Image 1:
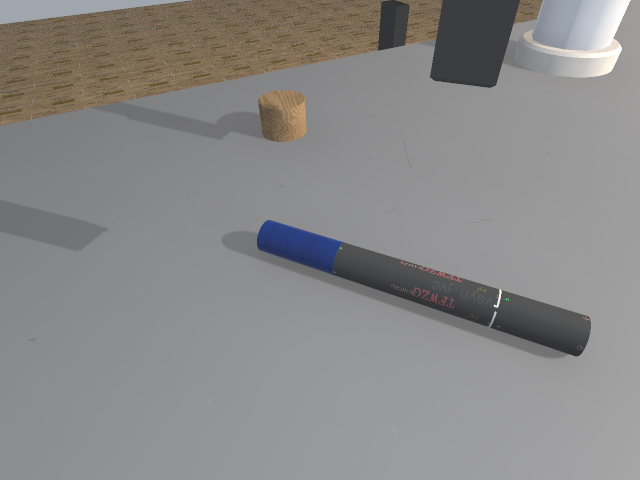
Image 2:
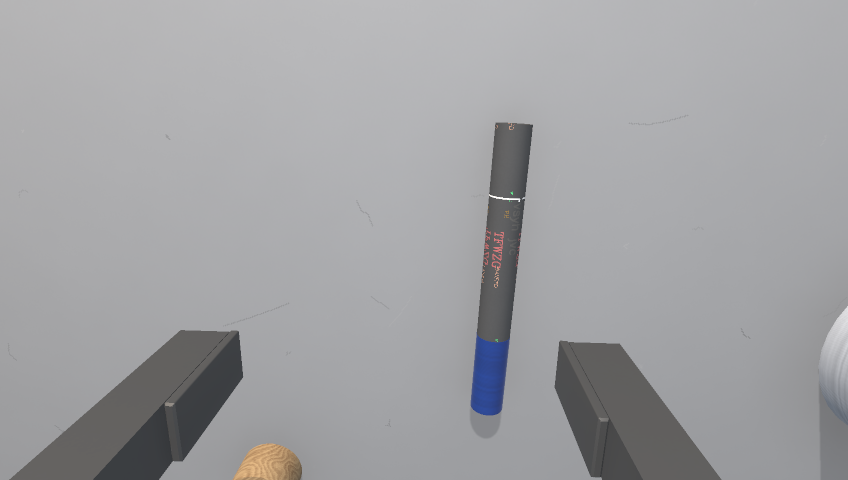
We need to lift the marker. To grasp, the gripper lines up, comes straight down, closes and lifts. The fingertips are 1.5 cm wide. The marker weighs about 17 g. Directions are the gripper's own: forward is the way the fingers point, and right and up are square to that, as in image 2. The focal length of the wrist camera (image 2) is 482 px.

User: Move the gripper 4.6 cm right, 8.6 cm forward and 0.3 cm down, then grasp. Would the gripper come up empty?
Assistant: Yes
